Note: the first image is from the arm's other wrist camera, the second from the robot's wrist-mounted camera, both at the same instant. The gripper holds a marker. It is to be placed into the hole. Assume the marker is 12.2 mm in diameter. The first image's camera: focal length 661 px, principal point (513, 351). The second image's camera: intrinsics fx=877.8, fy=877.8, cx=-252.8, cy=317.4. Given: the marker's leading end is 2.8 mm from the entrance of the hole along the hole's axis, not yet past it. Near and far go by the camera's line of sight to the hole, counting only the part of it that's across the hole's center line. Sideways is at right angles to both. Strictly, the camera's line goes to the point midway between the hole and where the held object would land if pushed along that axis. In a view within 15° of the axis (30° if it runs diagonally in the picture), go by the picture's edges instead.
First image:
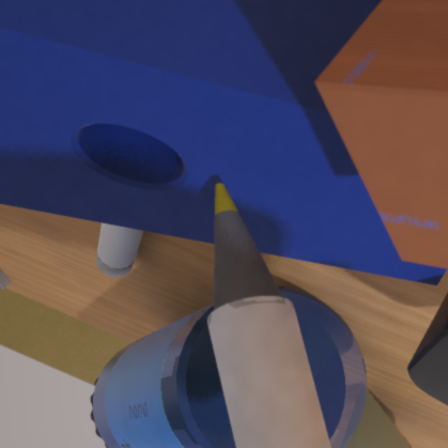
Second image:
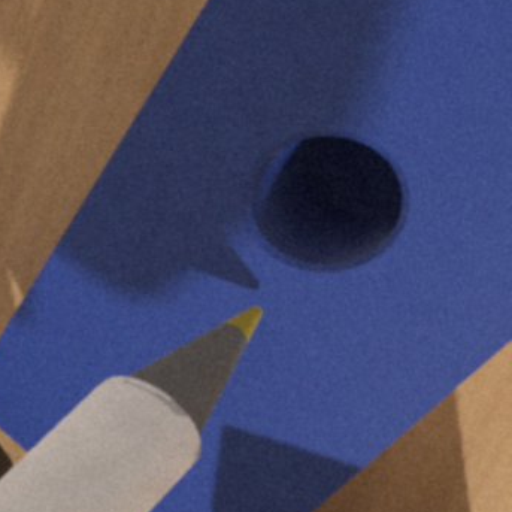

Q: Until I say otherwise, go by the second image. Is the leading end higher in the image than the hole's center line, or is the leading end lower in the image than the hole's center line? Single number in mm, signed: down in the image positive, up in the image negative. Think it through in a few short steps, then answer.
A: Leading end at (257, 310), hole at (320, 202)
Gap along the axis ≈ 2.8 mm
Pushed straight in, it lands at (265, 302)
Its miss has a component of 110.2 px down in the image
Scale that way ≈ 8.39 px/mm
Offset = 110.2 / 8.39 = 13.1 mm
Answer: 13.1
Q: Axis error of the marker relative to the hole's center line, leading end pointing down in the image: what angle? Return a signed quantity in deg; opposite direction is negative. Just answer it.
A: -19
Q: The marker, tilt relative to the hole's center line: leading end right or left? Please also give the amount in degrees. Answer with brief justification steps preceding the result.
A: Leading end at (257, 310)
30 mm back along its center line: (101, 467)
If it were straight, that would be at (150, 410)
The difference has a component of 41.4 px left
At about 10.58 px/mm, that's 41.4 / 10.58 = 3.9 mm
Its rear end leans asin(3.9 / 30) = 7° that way, so its leading end points right
Answer: Right, 7 degrees
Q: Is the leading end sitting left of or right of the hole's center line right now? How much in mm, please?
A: Left, 2.4 mm
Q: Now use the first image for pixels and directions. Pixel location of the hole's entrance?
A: (131, 159)
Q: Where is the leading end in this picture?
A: (219, 185)
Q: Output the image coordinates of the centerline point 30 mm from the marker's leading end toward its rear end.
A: (263, 363)
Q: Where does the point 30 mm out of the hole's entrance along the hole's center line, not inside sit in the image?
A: (81, 338)
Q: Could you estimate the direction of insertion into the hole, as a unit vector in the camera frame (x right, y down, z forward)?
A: [0.02, -0.93, 0.37]
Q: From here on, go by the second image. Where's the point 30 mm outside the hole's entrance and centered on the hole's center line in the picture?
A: (221, 284)
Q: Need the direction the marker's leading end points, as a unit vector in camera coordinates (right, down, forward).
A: [0.75, -0.56, 0.35]
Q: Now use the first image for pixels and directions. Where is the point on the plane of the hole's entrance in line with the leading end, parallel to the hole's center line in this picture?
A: (222, 170)
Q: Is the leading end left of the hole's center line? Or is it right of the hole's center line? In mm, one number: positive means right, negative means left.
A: 12.5
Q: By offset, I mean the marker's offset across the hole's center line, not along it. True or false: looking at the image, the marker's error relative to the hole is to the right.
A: True
